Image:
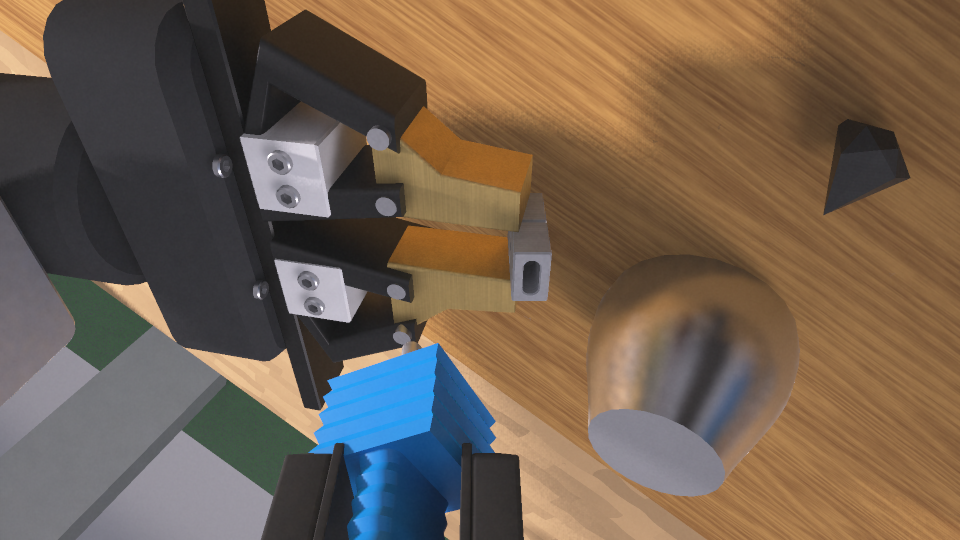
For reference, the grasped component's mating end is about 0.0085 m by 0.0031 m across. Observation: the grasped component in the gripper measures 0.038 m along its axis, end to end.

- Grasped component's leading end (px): (419, 356)
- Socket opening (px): (531, 278)
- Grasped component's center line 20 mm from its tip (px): (408, 456)
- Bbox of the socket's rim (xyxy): [522, 261, 540, 294]
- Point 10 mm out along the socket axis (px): (534, 311)
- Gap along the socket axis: 23 mm
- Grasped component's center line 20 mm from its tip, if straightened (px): (408, 456)
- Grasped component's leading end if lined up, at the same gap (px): (539, 362)
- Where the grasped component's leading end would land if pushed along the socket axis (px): (428, 272)
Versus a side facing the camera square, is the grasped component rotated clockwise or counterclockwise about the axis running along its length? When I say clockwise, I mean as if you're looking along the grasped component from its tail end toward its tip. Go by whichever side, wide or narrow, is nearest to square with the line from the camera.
Counterclockwise
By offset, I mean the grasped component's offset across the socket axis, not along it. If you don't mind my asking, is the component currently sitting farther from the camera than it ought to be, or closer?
closer
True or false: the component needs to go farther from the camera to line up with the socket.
True
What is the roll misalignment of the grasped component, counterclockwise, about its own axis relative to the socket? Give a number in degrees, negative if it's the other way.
+25
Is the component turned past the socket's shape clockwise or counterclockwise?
counterclockwise
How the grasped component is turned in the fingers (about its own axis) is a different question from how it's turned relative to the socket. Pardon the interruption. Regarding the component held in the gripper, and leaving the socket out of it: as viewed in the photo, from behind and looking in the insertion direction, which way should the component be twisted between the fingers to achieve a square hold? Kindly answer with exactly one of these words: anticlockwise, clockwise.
clockwise
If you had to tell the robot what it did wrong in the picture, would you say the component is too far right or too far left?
I'd say it's too far left.
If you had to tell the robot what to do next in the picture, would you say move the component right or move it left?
I'd say move it right.
